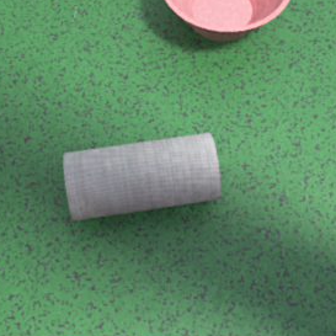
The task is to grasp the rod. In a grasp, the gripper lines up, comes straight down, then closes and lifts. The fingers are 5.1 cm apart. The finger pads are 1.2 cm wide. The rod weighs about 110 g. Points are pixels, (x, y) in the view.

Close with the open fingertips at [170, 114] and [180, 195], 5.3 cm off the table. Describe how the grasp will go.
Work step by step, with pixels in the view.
Way in: clear.
Between the pads: nothing. They close 1.1 cm short of it.
Answer: The fingers miss it, and close on air.
